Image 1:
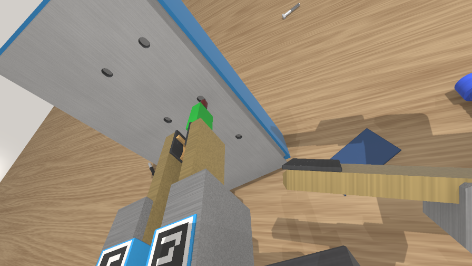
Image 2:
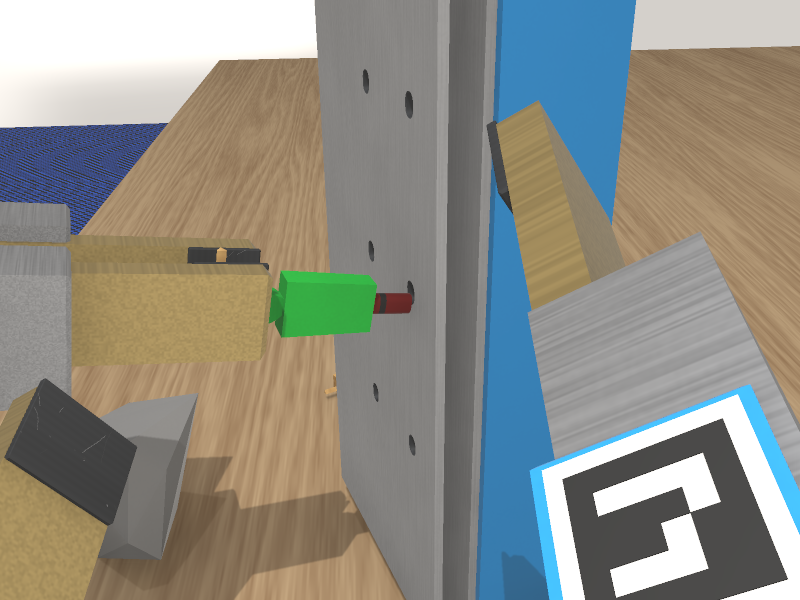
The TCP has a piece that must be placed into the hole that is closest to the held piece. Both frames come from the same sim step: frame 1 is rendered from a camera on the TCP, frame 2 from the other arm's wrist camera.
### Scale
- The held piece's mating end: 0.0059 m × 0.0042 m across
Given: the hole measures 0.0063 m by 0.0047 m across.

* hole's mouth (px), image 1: x=201, y=99
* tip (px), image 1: x=204, y=102
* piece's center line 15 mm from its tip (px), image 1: x=202, y=114
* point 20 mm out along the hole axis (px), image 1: x=202, y=119
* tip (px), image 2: x=408, y=303
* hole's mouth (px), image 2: x=410, y=292
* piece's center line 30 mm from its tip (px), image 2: x=303, y=303
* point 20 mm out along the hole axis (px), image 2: x=341, y=305
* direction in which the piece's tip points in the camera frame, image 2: [0.92, 0.00, 0.38]
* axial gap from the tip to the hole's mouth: 0.6 mm
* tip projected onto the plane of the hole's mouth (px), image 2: x=411, y=302
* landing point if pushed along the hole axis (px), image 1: x=204, y=101
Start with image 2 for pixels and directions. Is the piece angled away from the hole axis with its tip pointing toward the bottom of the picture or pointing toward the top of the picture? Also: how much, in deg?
down, 10°
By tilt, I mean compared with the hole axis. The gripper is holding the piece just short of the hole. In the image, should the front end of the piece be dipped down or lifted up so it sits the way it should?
up
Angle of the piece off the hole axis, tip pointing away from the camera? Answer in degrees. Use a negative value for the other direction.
4
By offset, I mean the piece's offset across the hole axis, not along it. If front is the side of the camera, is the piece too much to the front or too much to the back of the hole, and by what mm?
Too much to the back, 1.3 mm.
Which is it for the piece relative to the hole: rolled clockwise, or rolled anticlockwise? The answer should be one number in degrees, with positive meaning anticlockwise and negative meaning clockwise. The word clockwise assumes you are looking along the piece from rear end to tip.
0
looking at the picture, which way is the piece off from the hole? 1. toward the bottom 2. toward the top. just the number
1
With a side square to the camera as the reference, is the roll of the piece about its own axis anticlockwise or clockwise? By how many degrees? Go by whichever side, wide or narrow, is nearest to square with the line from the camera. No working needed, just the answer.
clockwise, 24°
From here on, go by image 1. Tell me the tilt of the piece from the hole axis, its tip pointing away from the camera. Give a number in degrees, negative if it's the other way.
8
